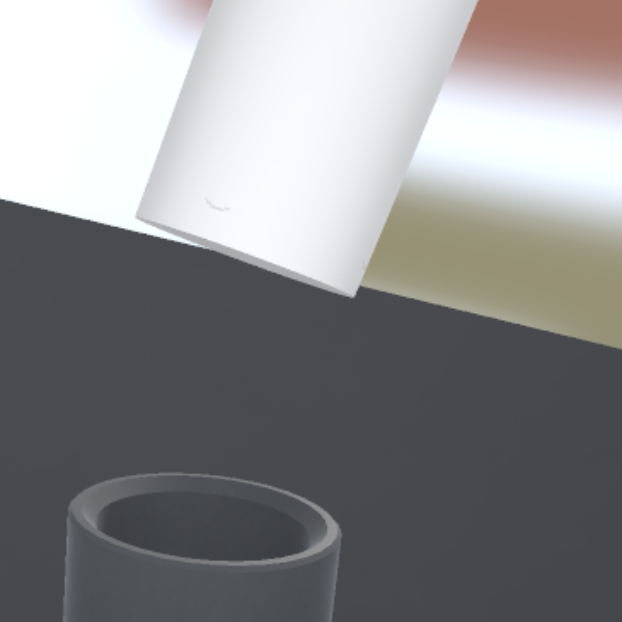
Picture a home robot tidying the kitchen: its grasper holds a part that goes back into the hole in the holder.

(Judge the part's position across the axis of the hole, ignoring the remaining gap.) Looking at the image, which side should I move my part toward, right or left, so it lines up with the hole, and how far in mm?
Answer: Left, 1.7 mm
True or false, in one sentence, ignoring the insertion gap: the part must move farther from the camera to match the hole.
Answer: True, it must move farther from the camera.
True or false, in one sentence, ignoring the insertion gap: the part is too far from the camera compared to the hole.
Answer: False, it is not too far from the camera.
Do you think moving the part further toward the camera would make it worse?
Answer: Yes
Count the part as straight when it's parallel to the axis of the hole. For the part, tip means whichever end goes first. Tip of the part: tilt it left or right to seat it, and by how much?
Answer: Right by 17°
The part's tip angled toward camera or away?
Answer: toward
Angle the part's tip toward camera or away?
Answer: away
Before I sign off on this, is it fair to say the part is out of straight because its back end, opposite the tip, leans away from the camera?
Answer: Yes
